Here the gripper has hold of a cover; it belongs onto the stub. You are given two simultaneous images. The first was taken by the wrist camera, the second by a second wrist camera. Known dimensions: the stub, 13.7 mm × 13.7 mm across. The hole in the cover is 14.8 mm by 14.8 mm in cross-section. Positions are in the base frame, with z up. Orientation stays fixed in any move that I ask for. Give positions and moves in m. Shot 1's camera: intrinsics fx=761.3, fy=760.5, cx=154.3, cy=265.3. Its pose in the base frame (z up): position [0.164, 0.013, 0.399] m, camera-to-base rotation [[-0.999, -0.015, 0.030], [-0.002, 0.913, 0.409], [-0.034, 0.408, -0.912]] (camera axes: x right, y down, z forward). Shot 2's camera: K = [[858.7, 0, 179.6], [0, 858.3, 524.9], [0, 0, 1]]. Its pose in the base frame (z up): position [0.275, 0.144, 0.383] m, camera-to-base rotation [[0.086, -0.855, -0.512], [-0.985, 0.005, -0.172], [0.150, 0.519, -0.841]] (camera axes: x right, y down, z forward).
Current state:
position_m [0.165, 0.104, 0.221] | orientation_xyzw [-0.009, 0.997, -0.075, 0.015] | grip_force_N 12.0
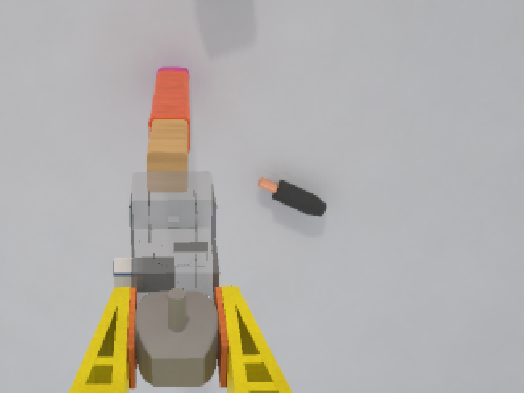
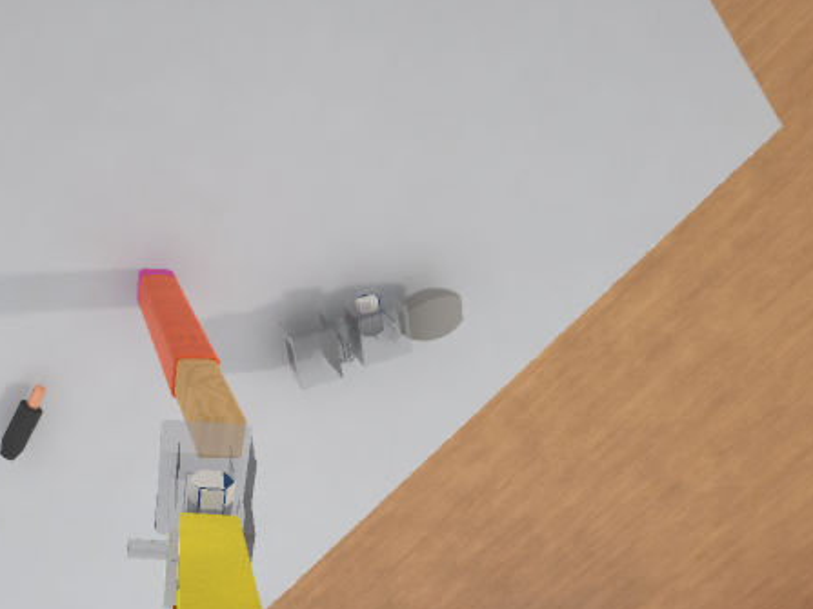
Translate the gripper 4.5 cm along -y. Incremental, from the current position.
[0.000, -0.045, 0.000]
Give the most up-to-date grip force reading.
12.0 N
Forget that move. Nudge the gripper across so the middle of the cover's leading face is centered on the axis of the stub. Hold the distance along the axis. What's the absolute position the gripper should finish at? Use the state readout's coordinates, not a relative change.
[0.167, 0.096, 0.221]
